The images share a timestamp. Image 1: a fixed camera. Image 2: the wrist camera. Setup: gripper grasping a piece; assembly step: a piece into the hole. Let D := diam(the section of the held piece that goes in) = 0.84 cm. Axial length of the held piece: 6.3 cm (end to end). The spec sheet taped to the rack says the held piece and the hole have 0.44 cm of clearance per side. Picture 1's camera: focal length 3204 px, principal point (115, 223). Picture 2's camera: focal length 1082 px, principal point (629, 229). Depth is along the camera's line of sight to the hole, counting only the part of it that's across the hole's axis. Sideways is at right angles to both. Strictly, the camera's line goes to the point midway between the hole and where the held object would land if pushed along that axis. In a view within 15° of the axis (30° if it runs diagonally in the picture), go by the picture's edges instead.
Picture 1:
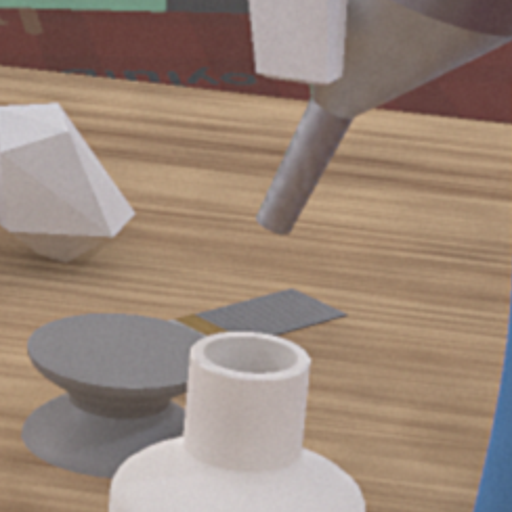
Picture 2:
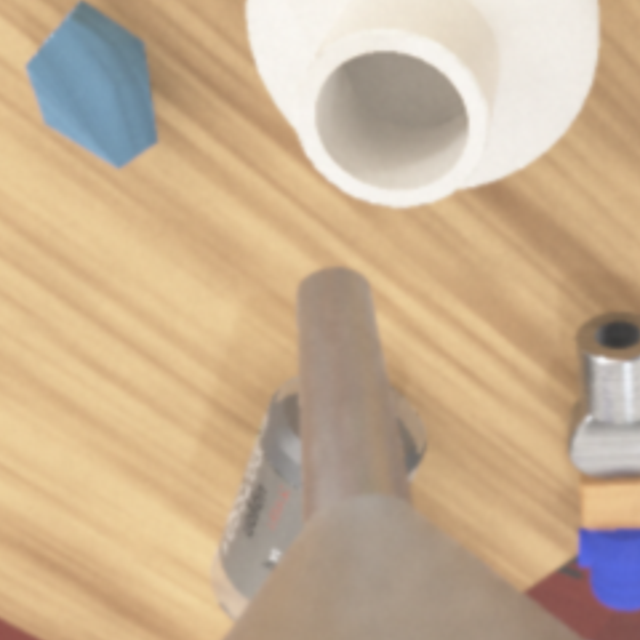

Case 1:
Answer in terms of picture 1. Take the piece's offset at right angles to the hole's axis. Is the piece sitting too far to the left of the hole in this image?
No

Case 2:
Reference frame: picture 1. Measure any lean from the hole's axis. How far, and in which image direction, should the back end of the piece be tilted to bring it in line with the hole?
20.3° to the left

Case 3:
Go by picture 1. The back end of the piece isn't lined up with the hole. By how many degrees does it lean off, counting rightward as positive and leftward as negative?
+20.3°

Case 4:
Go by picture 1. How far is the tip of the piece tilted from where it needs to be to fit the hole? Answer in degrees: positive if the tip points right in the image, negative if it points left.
-20.3°

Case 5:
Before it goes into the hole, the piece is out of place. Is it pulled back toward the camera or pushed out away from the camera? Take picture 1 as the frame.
Pulled back

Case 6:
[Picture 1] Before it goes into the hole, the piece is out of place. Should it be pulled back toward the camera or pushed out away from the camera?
Pushed out

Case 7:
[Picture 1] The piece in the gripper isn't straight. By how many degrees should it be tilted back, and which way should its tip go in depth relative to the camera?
1.8°, tip toward the camera
